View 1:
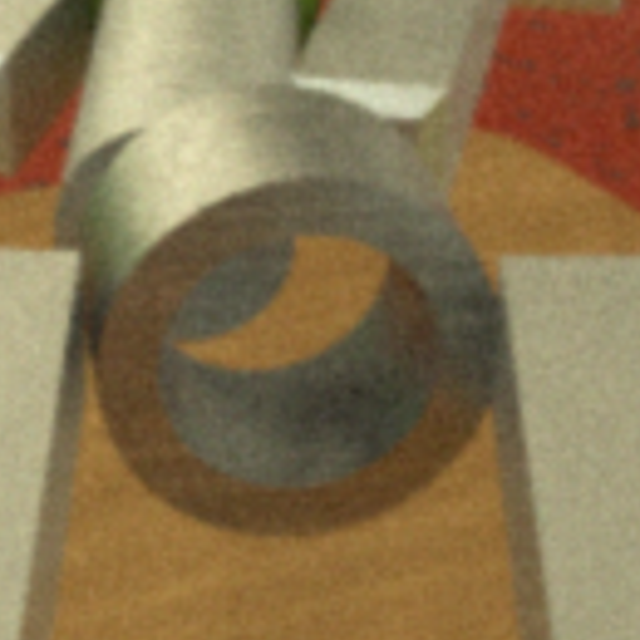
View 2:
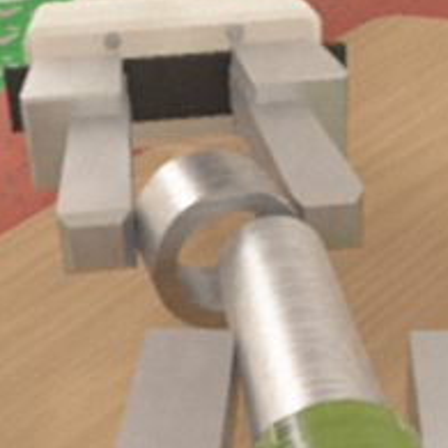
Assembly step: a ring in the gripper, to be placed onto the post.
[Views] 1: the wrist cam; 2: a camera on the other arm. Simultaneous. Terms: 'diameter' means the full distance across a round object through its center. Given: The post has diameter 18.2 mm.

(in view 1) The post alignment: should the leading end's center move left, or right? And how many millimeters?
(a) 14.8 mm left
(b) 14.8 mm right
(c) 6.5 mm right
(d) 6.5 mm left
d
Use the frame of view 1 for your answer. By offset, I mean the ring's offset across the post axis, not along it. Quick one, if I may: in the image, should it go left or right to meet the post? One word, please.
left
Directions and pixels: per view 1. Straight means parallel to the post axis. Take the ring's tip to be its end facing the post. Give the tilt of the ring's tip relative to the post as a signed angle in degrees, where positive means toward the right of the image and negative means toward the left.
-10°
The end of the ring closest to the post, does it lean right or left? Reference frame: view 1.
It leans left.
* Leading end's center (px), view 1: x=261, y=255
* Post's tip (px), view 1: x=174, y=236
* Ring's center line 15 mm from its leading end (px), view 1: x=296, y=353
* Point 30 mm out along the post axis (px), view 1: x=148, y=448
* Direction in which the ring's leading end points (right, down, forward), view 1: [-0.10, -0.43, 0.90]
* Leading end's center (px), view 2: x=231, y=262
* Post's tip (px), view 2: x=272, y=264
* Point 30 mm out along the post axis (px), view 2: x=250, y=189
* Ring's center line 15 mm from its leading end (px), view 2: x=208, y=224
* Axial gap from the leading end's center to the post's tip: 2.5 mm
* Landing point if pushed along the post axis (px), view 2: x=233, y=269
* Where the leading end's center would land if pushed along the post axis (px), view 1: x=261, y=240
